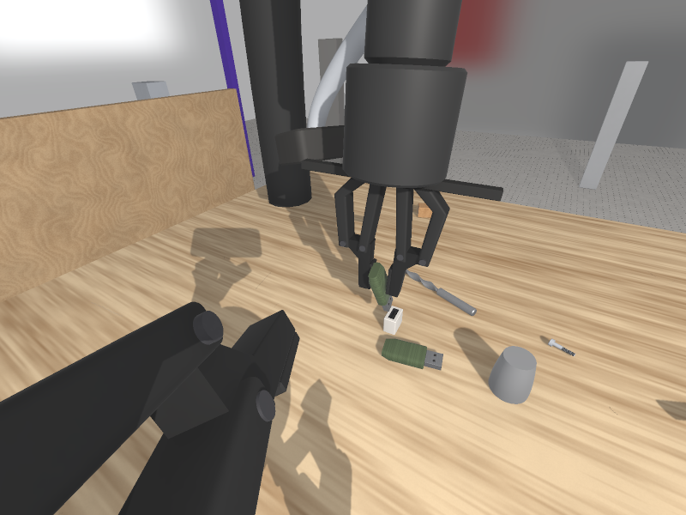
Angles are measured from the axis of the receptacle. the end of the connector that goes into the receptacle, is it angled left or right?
right

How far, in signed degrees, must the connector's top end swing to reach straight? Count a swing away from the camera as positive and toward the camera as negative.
+14°

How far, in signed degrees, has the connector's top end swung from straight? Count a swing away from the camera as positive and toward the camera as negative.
-14°

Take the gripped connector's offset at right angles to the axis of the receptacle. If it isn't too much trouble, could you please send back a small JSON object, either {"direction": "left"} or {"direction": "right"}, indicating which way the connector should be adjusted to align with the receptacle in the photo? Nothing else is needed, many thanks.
{"direction": "right"}
